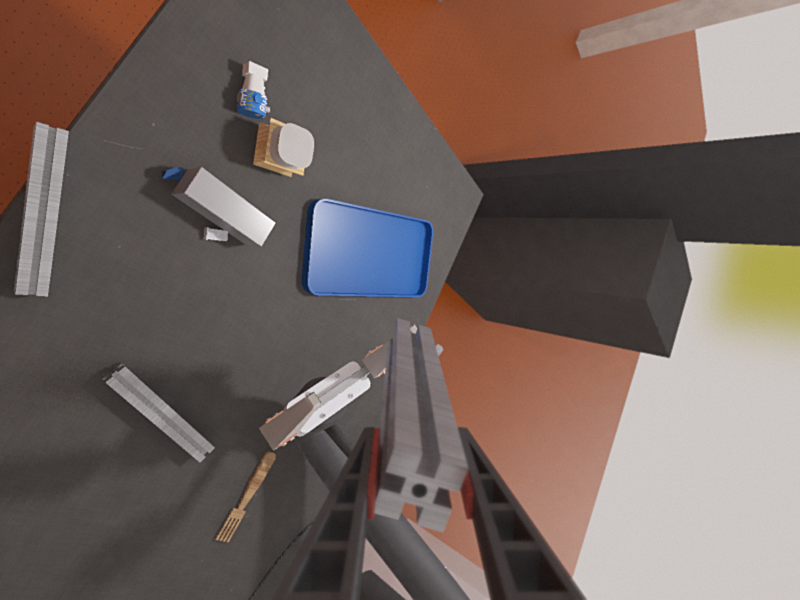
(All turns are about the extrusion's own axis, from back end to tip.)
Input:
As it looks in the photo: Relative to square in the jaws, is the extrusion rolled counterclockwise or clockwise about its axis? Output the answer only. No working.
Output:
clockwise
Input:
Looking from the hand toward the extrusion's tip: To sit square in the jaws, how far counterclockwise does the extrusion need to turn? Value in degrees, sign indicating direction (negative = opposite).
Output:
+18
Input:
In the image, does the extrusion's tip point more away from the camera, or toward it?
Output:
away
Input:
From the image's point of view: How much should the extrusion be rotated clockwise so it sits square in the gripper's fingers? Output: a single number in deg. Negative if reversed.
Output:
-18
